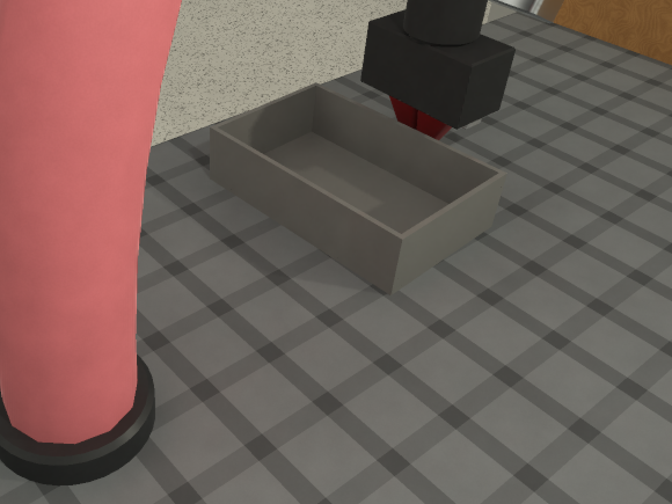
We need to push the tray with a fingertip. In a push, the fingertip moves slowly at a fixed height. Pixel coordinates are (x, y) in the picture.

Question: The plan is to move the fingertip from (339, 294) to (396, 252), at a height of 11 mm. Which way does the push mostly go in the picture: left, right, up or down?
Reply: right

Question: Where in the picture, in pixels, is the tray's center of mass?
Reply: (347, 184)

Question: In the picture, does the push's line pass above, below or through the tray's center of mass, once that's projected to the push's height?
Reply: Below it

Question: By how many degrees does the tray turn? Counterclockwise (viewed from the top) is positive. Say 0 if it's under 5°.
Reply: 14
